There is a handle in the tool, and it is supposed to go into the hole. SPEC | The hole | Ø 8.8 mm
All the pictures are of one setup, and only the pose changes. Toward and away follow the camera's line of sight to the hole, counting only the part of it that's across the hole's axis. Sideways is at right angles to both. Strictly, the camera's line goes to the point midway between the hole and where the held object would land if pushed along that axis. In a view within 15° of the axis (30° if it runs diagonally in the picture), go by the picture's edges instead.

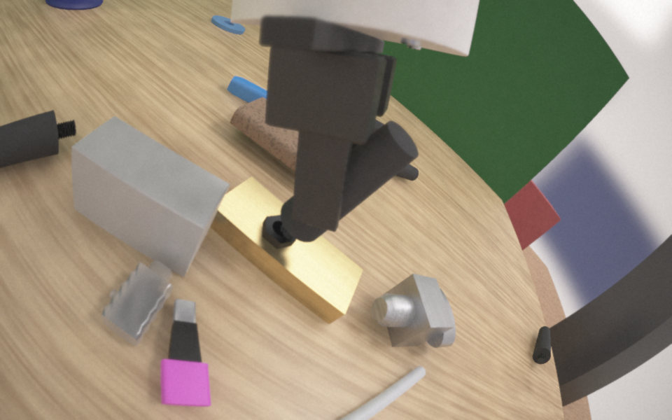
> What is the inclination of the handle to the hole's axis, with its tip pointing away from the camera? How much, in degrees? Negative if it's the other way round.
+5
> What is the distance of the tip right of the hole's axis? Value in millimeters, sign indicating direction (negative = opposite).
+3.0
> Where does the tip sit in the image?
[287, 231]
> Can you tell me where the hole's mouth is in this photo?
[281, 228]

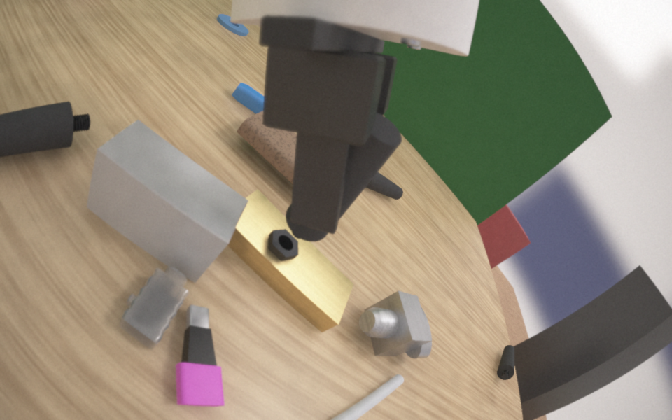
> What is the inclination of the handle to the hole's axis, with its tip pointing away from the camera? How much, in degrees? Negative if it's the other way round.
+17
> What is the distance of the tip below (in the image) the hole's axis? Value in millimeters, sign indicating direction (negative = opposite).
+0.3
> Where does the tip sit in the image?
[299, 231]
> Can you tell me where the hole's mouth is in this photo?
[285, 242]

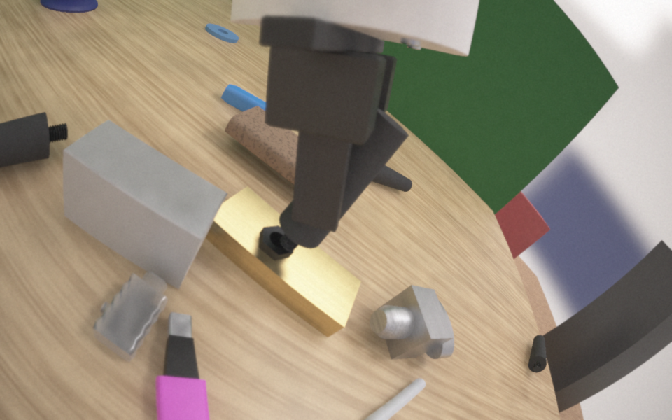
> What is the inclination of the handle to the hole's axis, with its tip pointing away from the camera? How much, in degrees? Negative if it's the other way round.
-3
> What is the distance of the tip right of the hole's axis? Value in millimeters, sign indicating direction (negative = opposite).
+4.2
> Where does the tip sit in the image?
[287, 244]
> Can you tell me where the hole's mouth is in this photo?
[278, 239]
